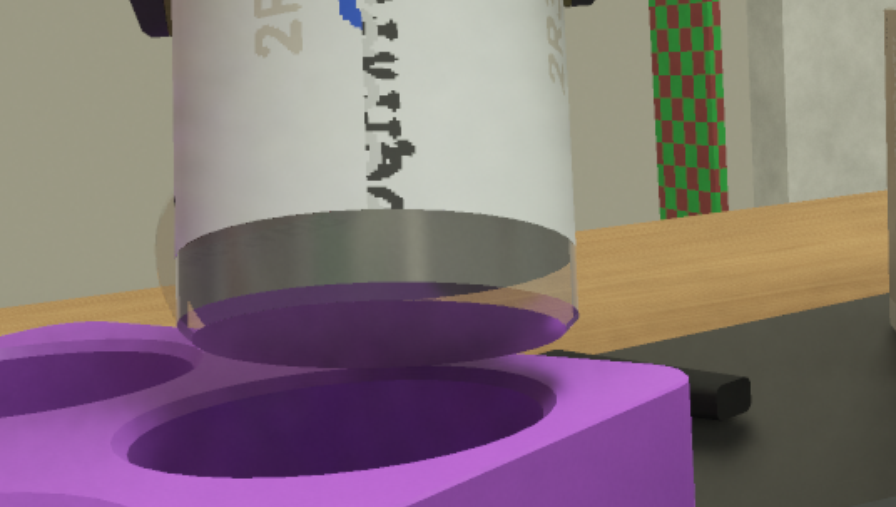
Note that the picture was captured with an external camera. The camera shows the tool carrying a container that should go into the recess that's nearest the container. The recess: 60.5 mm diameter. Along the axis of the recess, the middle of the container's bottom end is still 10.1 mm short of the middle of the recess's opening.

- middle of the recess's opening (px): [336, 414]
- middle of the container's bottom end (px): [381, 338]
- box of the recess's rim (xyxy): [125, 368, 542, 473]
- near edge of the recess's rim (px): [338, 468]
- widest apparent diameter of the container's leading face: 374 px
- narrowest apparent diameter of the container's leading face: 67 px
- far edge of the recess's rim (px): [335, 372]
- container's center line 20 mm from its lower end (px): [376, 205]
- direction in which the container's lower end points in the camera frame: [0.05, 0.99, -0.14]
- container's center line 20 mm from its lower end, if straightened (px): [368, 202]
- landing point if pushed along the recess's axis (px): [387, 404]

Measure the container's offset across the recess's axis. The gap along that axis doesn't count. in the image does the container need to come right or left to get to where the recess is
left

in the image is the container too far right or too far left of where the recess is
too far right

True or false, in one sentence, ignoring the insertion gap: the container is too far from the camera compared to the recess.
True, it is too far from the camera.

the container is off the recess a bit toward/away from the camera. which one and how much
away, 3.0 mm

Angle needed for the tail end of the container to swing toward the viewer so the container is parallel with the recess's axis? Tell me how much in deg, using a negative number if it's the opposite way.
21.0

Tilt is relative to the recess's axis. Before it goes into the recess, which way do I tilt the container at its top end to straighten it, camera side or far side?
Camera side

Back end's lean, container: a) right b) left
a

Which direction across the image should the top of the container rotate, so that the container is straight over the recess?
Left
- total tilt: 21.3°
